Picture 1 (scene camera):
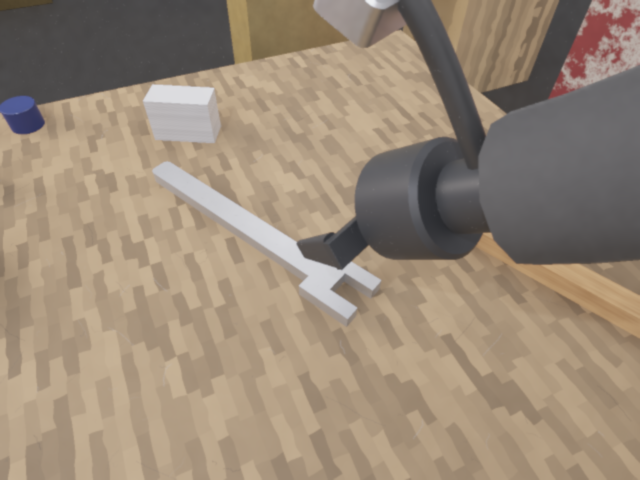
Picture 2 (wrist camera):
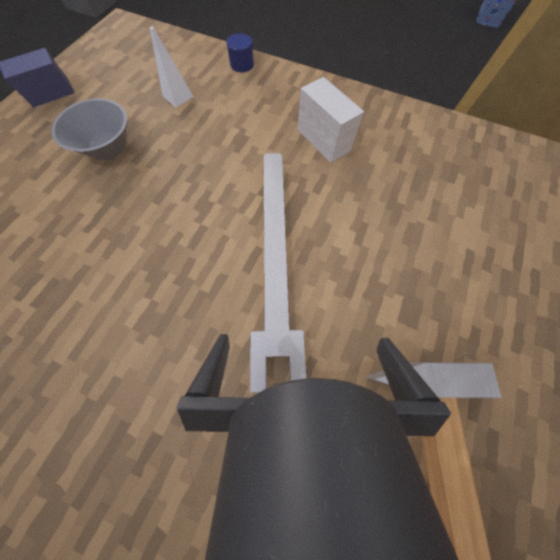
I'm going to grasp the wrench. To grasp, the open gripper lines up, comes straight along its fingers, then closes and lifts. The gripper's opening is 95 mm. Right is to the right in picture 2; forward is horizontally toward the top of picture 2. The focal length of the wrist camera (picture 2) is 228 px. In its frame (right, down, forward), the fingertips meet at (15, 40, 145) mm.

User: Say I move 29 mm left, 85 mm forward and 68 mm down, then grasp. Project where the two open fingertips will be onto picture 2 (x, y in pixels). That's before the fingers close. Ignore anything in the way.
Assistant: (220, 261) and (311, 263)

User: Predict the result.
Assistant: It's held firmly, and lifts cleanly.

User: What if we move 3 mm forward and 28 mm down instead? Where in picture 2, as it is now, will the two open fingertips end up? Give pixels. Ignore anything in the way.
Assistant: (237, 339) and (362, 342)

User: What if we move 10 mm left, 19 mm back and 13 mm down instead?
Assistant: (215, 372) and (358, 375)

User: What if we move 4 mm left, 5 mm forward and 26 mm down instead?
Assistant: (232, 337) and (358, 340)

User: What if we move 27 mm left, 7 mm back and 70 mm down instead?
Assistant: (215, 353) and (318, 355)
